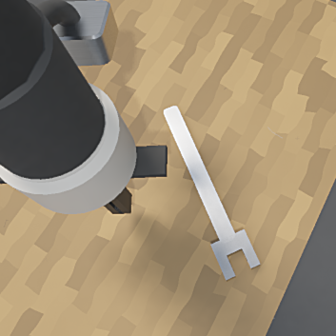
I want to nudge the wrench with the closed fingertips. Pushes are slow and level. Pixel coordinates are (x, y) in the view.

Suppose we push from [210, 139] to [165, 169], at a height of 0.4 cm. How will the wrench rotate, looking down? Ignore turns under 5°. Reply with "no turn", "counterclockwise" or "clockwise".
counterclockwise
